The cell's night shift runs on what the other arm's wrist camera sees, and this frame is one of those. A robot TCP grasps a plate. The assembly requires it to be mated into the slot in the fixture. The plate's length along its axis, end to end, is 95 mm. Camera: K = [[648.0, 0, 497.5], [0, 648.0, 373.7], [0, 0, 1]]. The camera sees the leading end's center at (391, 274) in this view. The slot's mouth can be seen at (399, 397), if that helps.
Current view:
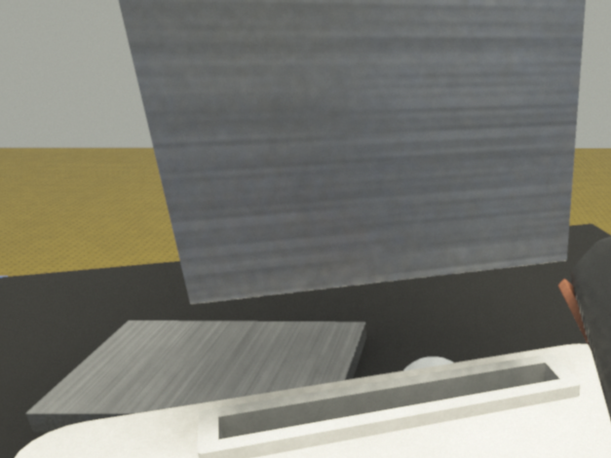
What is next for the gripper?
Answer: It's lined up and straight, so guide it straight in.
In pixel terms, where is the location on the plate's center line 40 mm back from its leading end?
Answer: (374, 28)
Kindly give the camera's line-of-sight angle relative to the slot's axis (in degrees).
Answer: 58.5°
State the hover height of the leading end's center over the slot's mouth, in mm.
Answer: 26.6 mm
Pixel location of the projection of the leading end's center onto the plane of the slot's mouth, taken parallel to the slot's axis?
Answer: (399, 397)
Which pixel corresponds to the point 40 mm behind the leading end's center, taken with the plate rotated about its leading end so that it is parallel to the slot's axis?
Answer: (375, 28)
